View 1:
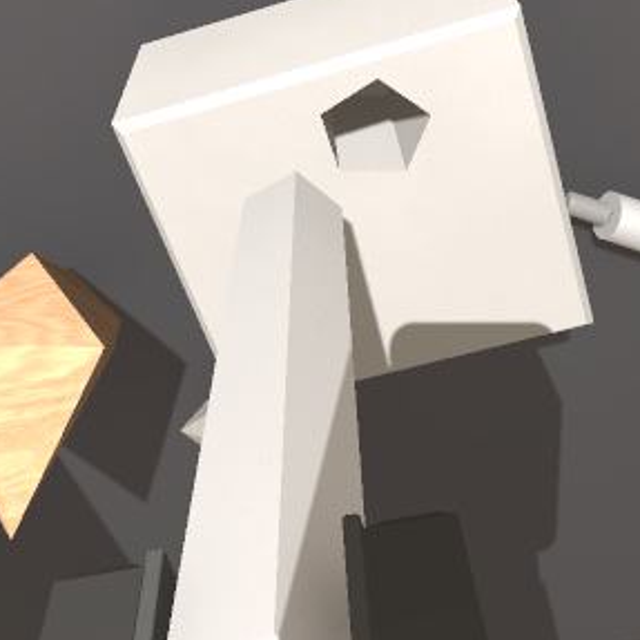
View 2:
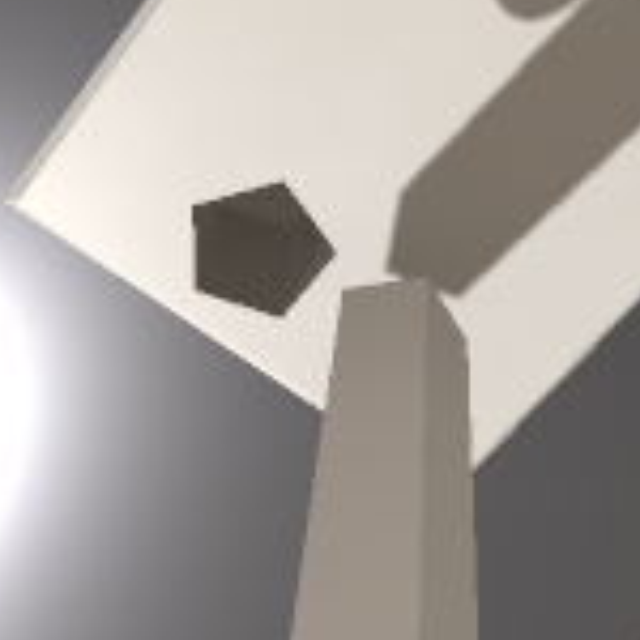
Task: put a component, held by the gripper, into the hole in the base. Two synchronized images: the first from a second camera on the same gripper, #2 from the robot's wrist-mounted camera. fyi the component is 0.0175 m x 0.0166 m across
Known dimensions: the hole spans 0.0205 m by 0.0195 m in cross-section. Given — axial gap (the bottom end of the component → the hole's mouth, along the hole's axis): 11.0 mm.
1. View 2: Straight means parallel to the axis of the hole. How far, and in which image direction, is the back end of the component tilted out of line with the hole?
5° to the left
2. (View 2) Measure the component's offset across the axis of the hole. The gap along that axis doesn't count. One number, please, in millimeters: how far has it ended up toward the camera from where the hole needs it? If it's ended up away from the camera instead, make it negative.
-5.8 mm
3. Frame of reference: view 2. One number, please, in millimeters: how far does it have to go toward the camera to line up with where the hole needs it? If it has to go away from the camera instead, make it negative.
+5.8 mm
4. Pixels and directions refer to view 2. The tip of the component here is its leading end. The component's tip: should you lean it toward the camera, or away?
away
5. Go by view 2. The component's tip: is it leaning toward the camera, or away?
toward
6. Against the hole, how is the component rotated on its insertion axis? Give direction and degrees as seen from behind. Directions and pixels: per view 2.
Clockwise 4°
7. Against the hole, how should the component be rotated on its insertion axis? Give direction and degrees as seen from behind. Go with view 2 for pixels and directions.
Anticlockwise 4°
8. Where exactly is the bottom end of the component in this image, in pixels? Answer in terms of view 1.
(291,218)
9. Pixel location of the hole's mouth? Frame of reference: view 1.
(374,130)
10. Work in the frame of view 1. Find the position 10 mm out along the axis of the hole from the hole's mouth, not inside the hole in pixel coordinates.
(381,159)
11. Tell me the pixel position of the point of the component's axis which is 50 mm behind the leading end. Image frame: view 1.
(281,418)
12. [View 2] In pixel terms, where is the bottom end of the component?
(396,331)
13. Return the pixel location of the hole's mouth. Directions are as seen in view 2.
(257,250)
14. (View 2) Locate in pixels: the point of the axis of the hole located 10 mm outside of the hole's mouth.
(252,283)
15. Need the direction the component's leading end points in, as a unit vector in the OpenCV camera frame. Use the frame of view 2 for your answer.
[0.09, -0.46, 0.89]
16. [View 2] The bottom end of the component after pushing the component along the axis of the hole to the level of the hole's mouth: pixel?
(392,292)
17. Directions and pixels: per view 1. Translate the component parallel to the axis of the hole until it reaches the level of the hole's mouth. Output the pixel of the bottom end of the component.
(290,183)
